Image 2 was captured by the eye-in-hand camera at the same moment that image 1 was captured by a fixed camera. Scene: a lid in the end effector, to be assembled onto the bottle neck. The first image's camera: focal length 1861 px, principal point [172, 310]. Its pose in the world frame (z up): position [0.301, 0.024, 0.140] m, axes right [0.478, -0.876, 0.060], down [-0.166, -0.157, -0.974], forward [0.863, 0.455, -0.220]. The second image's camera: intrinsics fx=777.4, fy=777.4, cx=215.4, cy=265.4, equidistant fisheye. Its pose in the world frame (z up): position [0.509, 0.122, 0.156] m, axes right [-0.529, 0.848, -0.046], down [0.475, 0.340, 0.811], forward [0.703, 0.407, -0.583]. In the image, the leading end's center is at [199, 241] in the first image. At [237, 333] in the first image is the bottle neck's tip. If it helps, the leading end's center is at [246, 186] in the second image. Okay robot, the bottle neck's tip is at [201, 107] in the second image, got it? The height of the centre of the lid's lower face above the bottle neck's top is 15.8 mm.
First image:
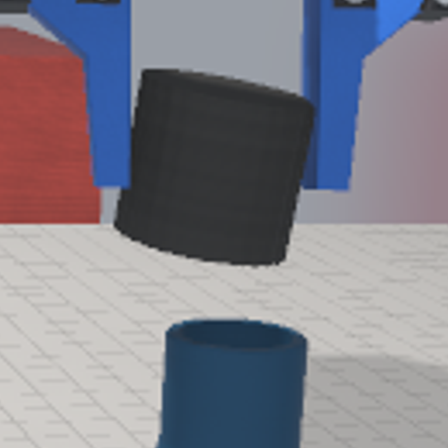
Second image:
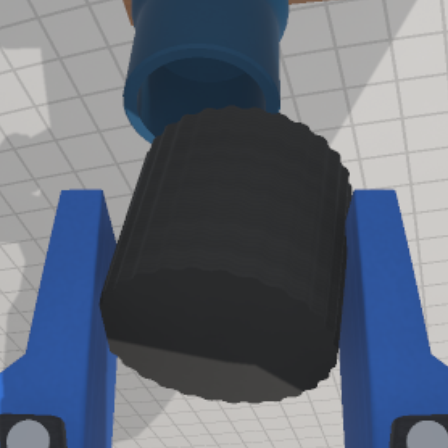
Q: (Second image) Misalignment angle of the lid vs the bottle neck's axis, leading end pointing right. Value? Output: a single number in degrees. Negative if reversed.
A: 7

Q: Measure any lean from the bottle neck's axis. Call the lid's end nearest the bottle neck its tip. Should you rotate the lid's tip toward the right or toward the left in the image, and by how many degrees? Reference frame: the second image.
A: Toward the left, 7°

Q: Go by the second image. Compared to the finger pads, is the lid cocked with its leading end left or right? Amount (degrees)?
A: Right, 9°
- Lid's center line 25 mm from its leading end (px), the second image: [217, 333]

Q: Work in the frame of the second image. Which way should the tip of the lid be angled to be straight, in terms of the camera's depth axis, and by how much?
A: Toward the camera, 2°

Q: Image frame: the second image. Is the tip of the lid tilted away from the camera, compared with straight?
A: Yes
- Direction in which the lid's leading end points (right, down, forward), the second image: [0.17, -0.78, 0.60]
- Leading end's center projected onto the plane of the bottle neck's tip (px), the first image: [193, 331]
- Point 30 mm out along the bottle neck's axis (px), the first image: [249, 161]
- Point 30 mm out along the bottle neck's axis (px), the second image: [187, 264]
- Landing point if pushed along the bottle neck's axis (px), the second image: [248, 111]
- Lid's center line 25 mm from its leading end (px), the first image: [228, 97]

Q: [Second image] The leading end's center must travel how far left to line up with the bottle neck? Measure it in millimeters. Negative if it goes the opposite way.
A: 7.4

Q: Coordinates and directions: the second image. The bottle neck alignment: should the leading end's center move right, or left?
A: Left
